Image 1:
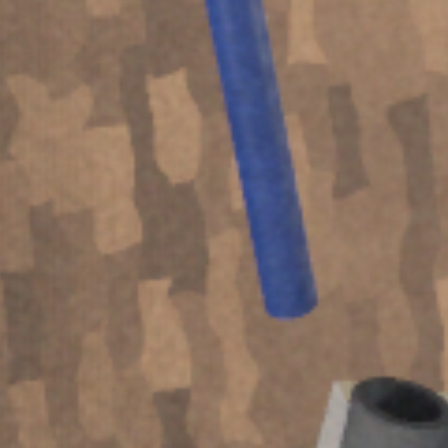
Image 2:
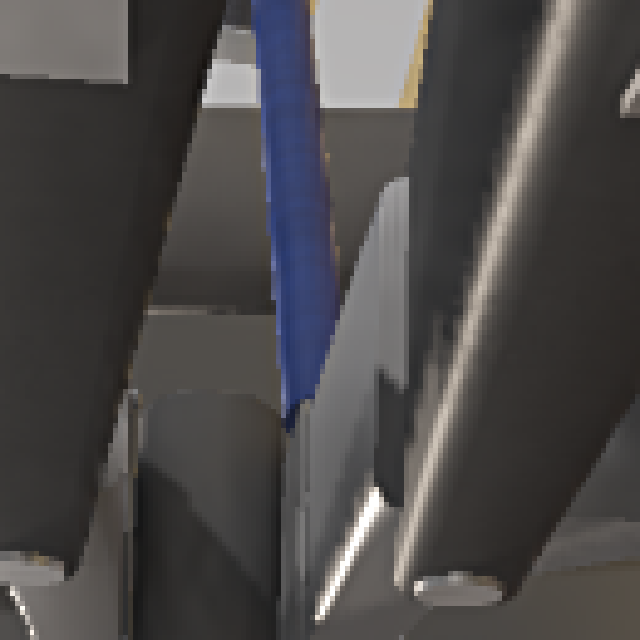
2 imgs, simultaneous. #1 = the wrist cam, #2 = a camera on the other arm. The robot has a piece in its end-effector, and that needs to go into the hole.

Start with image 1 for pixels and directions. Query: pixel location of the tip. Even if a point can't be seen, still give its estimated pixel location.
(291, 303)
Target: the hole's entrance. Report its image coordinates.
(405, 402)
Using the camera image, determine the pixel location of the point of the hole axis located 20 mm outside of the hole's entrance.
(440, 223)
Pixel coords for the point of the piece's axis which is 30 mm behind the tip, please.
(243, 53)
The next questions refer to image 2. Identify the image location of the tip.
(318, 420)
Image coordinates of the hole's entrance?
(211, 418)
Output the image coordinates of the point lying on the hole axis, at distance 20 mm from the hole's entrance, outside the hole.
(219, 188)
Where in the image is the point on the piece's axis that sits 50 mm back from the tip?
(287, 68)
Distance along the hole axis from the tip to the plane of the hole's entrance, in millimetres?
5.4 mm
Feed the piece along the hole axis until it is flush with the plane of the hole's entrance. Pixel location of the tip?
(317, 479)
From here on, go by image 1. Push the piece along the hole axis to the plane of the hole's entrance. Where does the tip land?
(283, 349)
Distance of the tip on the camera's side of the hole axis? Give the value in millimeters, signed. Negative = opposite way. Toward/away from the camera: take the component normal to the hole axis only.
-5.0
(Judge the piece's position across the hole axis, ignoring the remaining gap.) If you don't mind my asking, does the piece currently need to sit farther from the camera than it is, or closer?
closer
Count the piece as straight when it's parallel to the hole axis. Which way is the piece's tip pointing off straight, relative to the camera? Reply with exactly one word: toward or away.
away
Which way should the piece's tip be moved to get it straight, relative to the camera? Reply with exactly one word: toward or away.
toward
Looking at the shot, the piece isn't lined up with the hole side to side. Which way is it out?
Left
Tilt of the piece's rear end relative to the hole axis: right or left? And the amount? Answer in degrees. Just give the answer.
left, 18.9°
